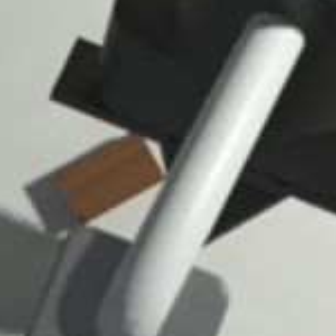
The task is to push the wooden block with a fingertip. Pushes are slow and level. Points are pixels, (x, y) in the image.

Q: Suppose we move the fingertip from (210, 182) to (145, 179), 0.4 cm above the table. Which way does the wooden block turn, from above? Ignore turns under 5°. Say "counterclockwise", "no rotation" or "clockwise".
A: no rotation
